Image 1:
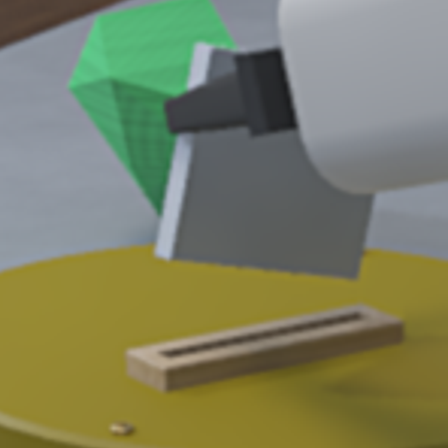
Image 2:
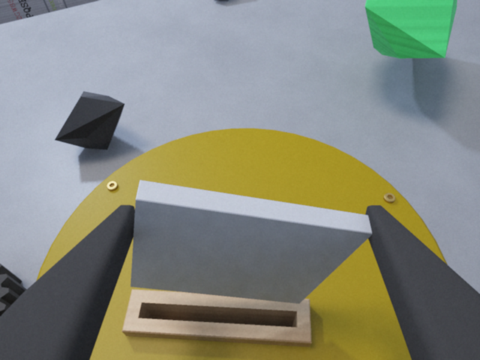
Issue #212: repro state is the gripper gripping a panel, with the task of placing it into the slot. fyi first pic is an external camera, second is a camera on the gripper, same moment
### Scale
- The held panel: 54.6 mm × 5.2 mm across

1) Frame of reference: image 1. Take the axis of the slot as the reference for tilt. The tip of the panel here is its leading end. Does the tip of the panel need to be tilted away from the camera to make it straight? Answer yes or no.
yes

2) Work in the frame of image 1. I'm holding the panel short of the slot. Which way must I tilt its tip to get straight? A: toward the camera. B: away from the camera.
B

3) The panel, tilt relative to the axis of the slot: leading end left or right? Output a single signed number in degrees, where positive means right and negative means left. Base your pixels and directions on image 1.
-11

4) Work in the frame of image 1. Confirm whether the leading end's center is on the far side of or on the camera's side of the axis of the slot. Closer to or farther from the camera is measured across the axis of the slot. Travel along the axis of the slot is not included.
Far side

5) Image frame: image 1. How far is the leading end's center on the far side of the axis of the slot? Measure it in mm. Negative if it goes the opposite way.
3.9

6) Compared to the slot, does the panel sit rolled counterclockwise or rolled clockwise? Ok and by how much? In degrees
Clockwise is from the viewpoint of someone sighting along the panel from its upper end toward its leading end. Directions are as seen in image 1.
Counterclockwise, 3 degrees
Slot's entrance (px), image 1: (265, 334)
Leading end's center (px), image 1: (257, 268)
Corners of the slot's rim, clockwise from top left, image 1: (155, 352), (357, 311), (373, 317), (170, 358)
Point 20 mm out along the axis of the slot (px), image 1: (265, 250)
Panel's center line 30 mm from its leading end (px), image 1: (283, 139)
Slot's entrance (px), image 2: (217, 314)
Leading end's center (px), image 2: (218, 288)
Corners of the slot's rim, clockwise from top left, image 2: (141, 302), (297, 311), (297, 327), (138, 318)
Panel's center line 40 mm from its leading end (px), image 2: (251, 226)
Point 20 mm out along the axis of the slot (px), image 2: (213, 294)
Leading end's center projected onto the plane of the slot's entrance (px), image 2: (221, 303)
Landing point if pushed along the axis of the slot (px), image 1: (258, 329)

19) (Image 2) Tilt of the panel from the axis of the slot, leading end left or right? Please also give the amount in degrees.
Left, 15 degrees

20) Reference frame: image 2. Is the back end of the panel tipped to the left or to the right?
right
